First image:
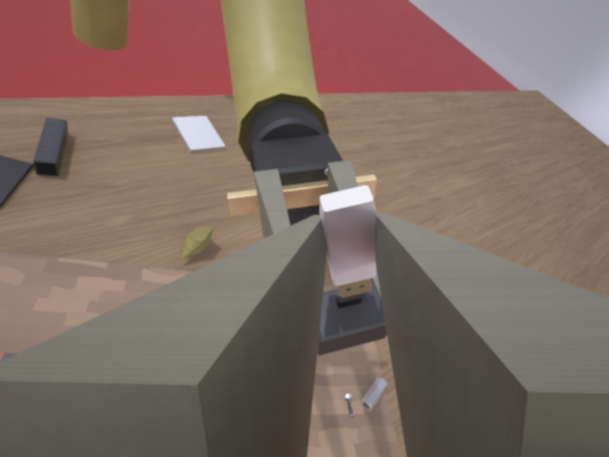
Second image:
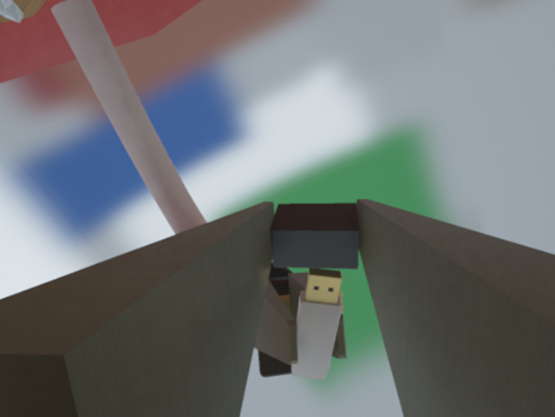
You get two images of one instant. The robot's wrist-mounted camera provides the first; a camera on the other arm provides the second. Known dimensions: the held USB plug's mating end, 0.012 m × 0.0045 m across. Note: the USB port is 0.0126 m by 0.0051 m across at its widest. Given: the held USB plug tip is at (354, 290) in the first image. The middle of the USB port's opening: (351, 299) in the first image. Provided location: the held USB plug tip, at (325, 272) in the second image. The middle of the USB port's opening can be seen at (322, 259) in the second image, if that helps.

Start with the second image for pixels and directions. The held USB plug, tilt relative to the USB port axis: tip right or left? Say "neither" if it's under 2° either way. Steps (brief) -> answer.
Tip at (325, 272)
50 mm back along its center line: (309, 366)
If it were straight, that would be at (328, 364)
The difference has a component of 19.4 px left
At about 2.33 px/mm, that's 19.4 / 2.33 = 8.3 mm
Its back end leans asin(8.3 / 50) = 10° that way, so its tip points right
=> Right
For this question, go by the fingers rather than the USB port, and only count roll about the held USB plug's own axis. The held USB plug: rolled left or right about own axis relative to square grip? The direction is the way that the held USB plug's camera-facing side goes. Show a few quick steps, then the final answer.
Across its tip, its midline runs from (309, 270) to (341, 274)
Square in the fingers, that would run from (309, 273) to (341, 271)
So it's rolled about 13° left
=> Left
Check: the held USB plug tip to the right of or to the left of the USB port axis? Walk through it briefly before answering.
Tip at (325, 272), USB port at (322, 259)
Gap along the axis ≈ 5.0 mm
Pushed straight in, it lands at (325, 261)
Its miss has a component of 3.0 px right
Scale that way ≈ 2.8 px/mm
Offset = 3.0 / 2.8 = 1.1 mm
=> Right
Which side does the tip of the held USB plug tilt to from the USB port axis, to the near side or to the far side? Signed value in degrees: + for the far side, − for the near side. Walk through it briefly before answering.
Tip at (325, 272)
50 mm back along its center line: (309, 366)
If it were straight, that would be at (328, 364)
The difference has a component of 4.2 px to the near side
At about 2.07 px/mm, that's 4.2 / 2.07 = 2.0 mm
Its back end leans asin(2.0 / 50) = 2° that way, so its tip points to the far side
=> +2
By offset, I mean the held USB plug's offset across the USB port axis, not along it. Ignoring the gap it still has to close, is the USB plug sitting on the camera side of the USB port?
Yes
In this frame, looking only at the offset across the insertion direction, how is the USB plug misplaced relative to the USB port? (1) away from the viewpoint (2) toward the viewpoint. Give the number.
2
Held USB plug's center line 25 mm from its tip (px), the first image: (351, 254)
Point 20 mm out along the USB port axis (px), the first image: (358, 273)
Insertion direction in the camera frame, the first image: [-0.03, 0.63, 0.77]
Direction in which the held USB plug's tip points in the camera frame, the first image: [0.14, 0.63, 0.76]
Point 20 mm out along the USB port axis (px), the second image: (323, 301)
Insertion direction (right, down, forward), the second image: [-0.09, -0.89, -0.45]
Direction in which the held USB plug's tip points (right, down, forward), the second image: [0.08, -0.90, -0.43]
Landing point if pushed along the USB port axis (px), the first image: (352, 296)
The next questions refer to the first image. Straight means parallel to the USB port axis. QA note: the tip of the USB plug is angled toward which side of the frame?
Right
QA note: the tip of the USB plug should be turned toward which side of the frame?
Left
